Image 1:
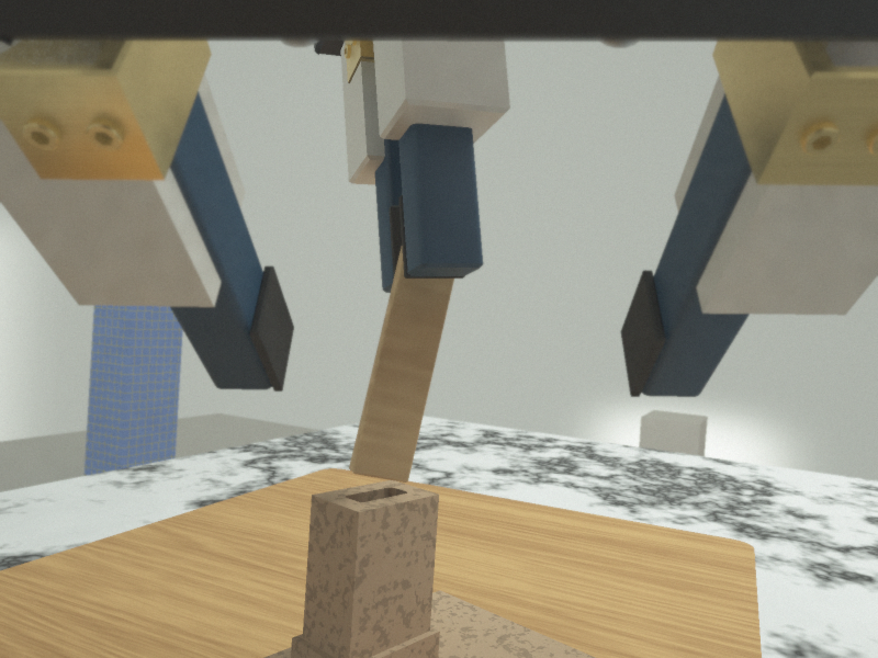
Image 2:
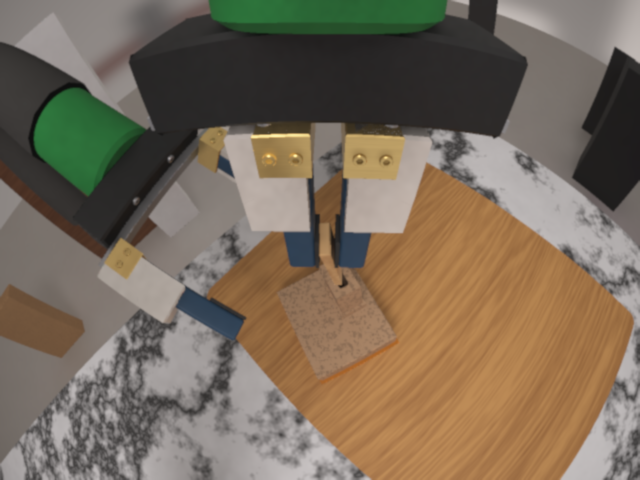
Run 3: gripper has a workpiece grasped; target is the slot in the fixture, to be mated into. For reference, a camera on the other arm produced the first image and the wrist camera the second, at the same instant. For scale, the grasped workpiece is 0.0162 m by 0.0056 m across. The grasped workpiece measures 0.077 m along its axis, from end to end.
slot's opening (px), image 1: [377, 494]
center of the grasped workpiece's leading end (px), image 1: [378, 476]
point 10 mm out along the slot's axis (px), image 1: [379, 458]
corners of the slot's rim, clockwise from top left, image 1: [342, 496], [391, 486], [409, 492], [361, 502]
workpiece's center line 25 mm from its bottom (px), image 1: [398, 388]
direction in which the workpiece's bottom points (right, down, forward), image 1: [-0.22, 0.97, -0.09]
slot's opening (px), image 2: [338, 276]
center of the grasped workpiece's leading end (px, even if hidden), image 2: [337, 274]
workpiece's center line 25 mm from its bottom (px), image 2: [334, 265]
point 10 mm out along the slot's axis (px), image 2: [337, 271]
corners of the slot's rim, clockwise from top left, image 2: [328, 269], [337, 264], [349, 284], [340, 289]
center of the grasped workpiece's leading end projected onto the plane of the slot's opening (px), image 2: [338, 276]
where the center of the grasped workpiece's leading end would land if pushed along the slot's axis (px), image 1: [377, 494]

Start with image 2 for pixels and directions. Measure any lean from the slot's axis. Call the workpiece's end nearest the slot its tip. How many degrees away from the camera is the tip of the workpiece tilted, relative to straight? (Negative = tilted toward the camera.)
10.9°

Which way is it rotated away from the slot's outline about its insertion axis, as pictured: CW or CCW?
CW

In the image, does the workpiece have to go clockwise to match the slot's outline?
No.

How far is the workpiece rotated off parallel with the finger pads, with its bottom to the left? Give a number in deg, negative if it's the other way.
-6.8
